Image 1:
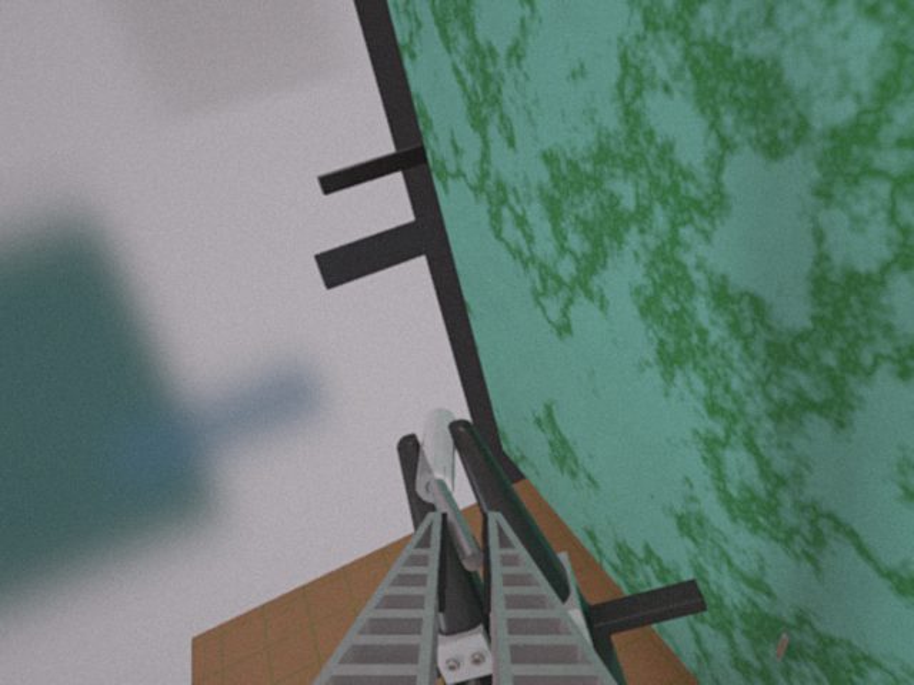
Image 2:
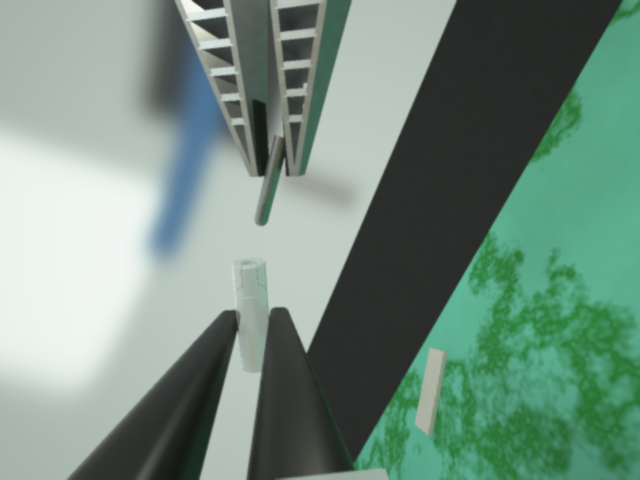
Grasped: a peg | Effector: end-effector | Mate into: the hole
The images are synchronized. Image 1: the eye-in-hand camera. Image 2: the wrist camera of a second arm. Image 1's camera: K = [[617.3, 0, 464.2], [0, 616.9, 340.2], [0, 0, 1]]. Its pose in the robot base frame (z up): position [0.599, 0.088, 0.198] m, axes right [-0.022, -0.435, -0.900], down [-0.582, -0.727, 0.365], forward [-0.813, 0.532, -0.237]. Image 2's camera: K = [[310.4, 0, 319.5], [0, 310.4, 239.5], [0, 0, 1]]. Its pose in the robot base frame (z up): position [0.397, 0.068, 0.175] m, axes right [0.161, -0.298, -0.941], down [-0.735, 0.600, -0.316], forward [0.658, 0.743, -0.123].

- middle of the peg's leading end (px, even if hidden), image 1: (434, 482)
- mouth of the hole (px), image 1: (435, 487)
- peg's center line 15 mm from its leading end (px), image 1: (454, 521)
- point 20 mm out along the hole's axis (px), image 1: (430, 540)
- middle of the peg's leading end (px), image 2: (259, 225)
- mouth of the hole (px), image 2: (248, 262)
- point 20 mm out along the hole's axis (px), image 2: (243, 194)
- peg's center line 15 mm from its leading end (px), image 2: (271, 179)
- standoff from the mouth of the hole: 9.5 mm
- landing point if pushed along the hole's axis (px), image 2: (261, 254)
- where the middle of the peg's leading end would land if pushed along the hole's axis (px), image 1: (436, 460)
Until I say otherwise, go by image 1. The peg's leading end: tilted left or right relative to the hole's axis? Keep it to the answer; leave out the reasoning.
left
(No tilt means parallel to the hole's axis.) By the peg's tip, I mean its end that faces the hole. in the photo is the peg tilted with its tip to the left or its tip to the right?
left
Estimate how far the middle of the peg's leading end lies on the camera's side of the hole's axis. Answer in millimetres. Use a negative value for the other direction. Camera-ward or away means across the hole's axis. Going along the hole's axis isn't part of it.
8.0
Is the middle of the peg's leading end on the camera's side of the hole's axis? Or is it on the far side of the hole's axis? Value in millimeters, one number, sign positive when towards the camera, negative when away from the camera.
8.0
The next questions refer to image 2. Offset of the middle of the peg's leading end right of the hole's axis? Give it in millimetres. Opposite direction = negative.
4.0
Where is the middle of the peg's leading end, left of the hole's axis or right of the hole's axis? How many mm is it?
4.0 mm right
